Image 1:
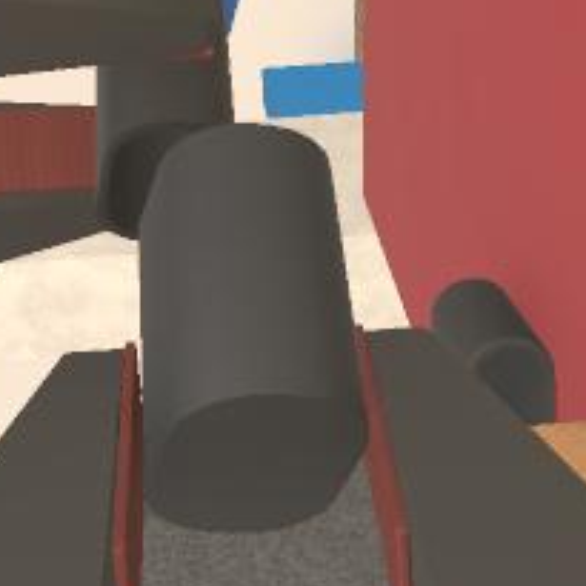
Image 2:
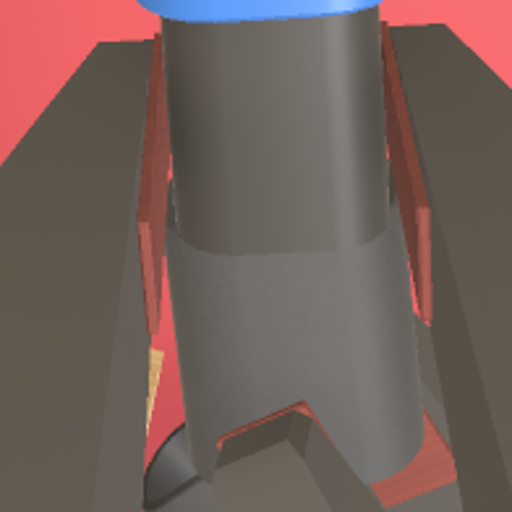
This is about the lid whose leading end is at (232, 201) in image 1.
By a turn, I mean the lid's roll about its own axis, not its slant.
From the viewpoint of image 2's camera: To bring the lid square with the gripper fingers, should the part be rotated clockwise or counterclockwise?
Clockwise
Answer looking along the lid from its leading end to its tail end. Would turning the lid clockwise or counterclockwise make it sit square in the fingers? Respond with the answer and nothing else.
Clockwise
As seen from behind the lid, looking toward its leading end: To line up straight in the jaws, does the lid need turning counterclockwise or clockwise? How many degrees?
Counterclockwise, 16 degrees
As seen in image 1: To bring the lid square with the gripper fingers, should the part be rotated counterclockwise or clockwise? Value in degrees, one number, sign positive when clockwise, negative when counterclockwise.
-16
